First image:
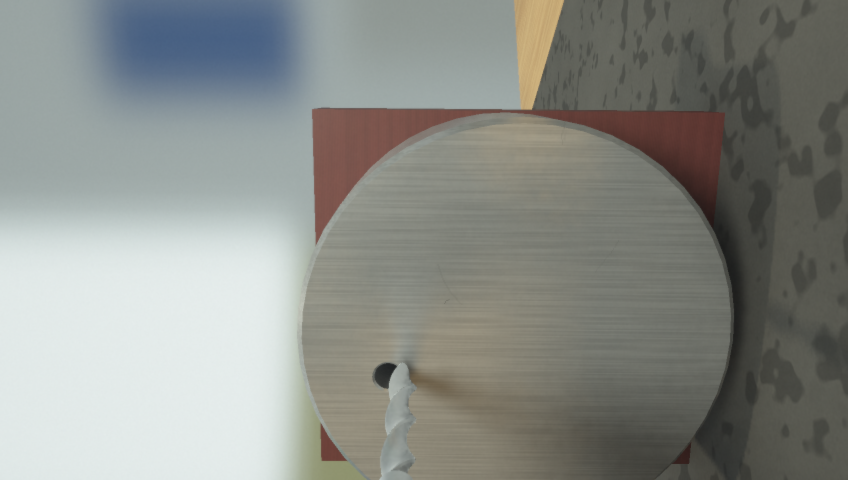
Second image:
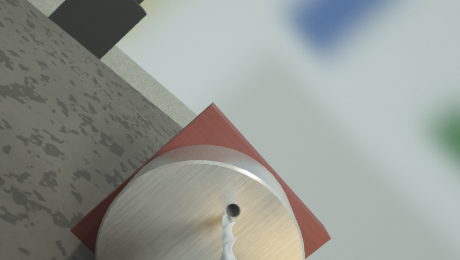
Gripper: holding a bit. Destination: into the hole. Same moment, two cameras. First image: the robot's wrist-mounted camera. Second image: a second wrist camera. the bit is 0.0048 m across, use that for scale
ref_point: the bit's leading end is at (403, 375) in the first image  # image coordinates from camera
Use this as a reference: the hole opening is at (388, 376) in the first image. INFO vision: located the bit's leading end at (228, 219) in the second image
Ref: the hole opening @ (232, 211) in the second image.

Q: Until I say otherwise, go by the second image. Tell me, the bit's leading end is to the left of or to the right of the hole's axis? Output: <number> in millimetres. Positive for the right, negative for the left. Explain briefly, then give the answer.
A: Leading end at (228, 219), hole at (232, 211)
Gap along the axis ≈ 1.2 mm
Pushed straight in, it lands at (228, 217)
Its miss has a component of 4.1 px to the left
Scale that way ≈ 2.8 px/mm
Offset = 4.1 / 2.8 = 1.5 mm
So: -1.5
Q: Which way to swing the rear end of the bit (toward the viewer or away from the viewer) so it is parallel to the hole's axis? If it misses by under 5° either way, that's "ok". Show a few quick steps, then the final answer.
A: If it were straight, the bit would be seen about 24° from end-on
It's seen about 25° from end-on
Its rear end leans 25 - 24 = 1° away from the viewer, so its leading end points toward the viewer
So: ok
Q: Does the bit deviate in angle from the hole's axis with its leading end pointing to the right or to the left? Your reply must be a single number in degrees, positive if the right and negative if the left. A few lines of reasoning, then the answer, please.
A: Leading end at (228, 219)
20 mm back along its center line: (228, 248)
If it were straight, that would be at (227, 246)
The difference has a component of 1.0 px to the right
At about 3.33 px/mm, that's 1.0 / 3.33 = 0.3 mm
Its rear end leans asin(0.3 / 20) = 1° that way, so its leading end points to the left
So: -1
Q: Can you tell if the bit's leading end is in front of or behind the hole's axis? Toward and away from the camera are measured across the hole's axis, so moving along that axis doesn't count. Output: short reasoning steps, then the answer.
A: The second image: leading end at (228, 219), hole at (232, 211)
The first image: leading end at (403, 375), hole at (388, 376)
Let g be the gap along the axis, d the offset away from the second image's camera, and s the offset to the right in the second image
s ≈ -1.4 mm
In the second image it looks 2.8 mm out along the axis: 0.39 g + 0.92 d + 0.01 s = 2.8
In the first image it looks -0.6 mm out along the axis: 0.41 g - 0.74 d - 0.53 s = -0.6
Solving: g = 1.3 mm, d = 2.5 mm
So: Behind
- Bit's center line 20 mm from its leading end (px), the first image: (400, 427)
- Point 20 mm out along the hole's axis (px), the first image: (381, 432)
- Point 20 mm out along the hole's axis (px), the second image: (232, 237)
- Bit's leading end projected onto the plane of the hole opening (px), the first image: (403, 372)
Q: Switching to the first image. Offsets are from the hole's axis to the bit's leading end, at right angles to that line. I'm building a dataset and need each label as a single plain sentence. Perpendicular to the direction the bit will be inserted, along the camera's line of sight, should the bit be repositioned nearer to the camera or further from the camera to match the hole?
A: It should be repositioned further from the camera.
